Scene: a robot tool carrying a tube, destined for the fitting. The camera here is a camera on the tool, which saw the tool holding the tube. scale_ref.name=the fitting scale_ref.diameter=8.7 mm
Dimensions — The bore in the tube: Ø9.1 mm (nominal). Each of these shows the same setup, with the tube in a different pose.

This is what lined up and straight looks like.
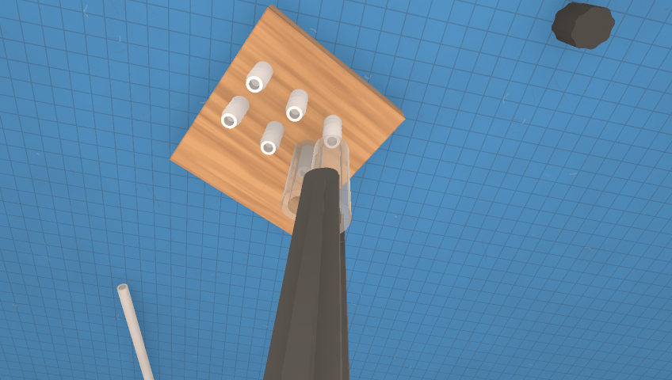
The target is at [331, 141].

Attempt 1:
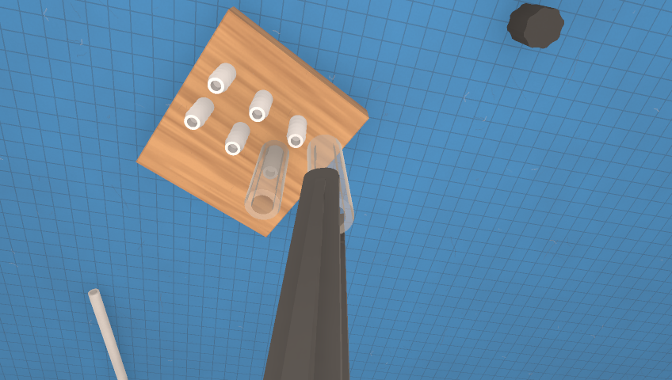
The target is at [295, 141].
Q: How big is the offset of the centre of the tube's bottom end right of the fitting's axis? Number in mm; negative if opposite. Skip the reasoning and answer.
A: 13

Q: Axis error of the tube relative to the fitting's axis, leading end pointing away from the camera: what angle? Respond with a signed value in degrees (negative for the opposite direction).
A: 0

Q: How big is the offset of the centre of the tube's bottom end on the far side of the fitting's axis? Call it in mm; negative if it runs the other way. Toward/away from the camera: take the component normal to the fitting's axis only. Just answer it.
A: -2

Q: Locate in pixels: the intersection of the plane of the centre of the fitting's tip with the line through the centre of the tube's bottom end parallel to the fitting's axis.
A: [324, 138]

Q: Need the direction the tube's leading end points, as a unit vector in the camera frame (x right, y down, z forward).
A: [-0.06, -0.50, 0.86]

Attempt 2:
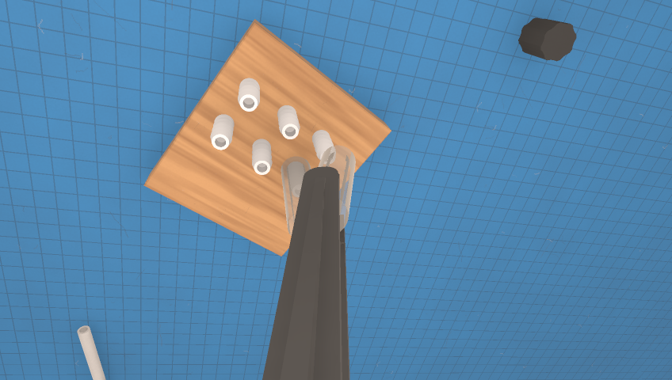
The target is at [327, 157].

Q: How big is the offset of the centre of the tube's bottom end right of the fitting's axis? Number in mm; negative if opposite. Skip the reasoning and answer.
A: 4

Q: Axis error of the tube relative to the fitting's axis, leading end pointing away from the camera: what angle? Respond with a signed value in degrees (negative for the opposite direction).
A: 10

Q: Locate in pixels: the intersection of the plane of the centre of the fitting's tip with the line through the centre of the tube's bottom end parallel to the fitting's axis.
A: [336, 156]

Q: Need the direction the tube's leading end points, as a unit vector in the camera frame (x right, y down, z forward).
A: [0.09, -0.40, 0.91]

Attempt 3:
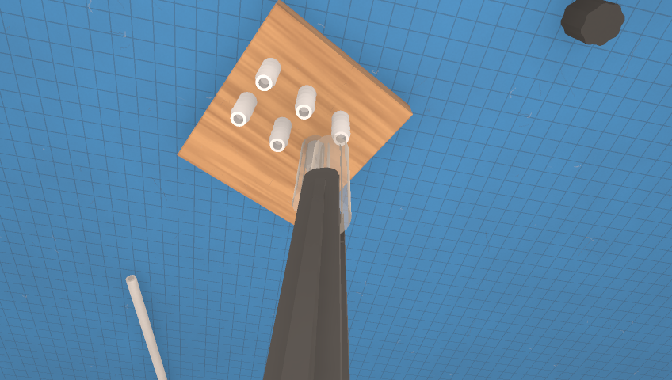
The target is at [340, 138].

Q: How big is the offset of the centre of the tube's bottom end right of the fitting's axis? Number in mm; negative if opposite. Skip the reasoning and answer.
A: -4

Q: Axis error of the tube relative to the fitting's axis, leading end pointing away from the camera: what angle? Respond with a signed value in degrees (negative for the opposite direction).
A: 3

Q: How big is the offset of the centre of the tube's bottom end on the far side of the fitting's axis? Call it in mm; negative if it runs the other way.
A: 0

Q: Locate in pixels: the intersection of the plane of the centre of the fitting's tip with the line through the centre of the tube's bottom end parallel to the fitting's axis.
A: [331, 138]

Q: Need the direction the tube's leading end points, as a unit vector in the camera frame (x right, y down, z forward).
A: [0.01, -0.50, 0.86]

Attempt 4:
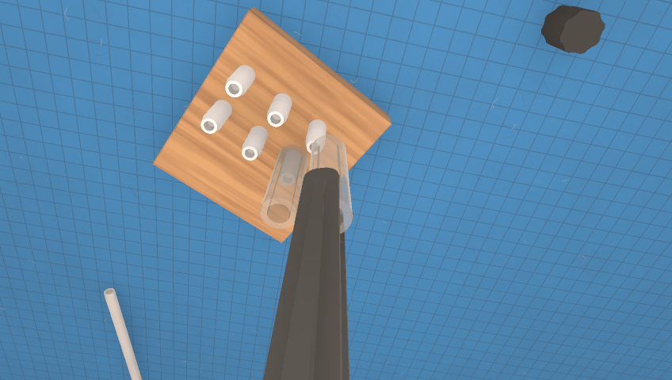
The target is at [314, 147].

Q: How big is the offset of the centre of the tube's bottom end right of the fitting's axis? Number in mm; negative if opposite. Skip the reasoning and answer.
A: 6

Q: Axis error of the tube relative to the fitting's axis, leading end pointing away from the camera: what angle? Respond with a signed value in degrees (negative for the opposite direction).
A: 0

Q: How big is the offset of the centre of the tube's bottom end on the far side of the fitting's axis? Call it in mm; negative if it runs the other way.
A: -1

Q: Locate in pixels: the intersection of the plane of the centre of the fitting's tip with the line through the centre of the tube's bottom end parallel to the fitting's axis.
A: [328, 146]

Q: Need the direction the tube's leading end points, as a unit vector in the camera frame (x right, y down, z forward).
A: [-0.02, -0.50, 0.86]

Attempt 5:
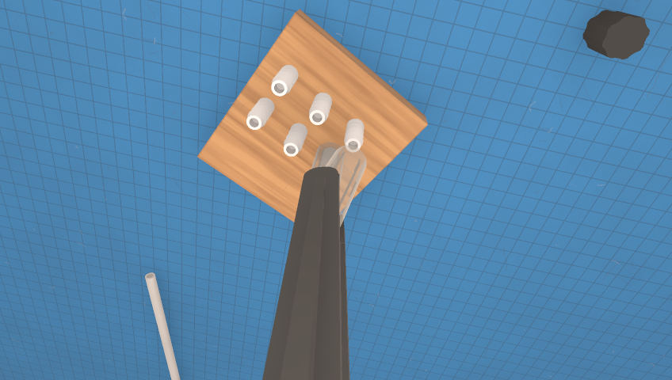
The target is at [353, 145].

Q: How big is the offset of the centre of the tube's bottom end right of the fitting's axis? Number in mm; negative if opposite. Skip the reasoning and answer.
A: -1

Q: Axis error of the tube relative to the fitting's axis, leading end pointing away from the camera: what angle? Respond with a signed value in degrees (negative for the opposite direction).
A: 6

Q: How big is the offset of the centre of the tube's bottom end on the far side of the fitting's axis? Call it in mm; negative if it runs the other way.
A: 2

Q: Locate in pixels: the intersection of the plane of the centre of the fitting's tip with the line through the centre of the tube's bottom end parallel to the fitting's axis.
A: [351, 148]

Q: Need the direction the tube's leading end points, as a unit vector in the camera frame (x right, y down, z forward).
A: [0.22, -0.40, 0.89]

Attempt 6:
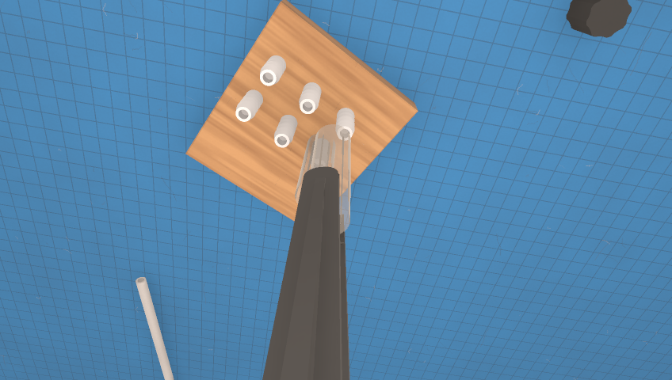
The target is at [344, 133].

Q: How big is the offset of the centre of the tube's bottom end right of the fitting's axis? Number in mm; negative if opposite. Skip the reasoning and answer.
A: -5

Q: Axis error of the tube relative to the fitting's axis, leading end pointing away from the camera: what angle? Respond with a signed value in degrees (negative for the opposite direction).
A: -6

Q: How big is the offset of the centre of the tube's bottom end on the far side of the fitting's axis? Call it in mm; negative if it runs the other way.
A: -2

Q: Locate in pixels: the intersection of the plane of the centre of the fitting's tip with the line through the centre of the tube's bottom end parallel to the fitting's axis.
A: [334, 127]

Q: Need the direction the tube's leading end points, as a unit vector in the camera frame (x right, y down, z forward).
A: [0.03, -0.60, 0.80]

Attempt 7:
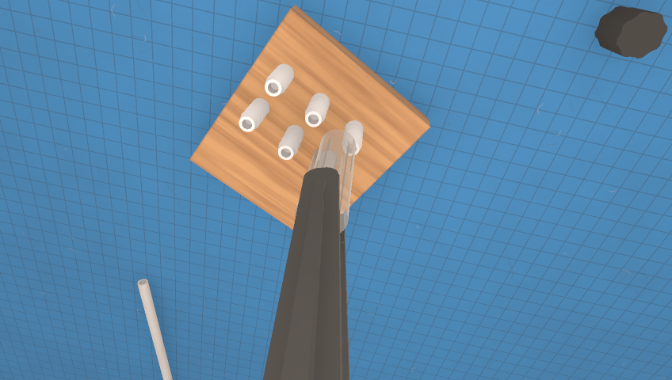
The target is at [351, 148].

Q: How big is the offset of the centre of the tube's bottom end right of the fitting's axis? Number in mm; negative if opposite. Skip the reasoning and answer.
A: -6

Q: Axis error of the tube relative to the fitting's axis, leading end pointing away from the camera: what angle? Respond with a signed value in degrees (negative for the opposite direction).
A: -3

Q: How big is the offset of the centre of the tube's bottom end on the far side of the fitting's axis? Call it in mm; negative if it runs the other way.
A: -2

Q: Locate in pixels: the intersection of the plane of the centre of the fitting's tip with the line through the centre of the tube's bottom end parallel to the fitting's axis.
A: [338, 142]

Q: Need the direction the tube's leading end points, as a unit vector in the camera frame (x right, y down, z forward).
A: [0.09, -0.56, 0.83]
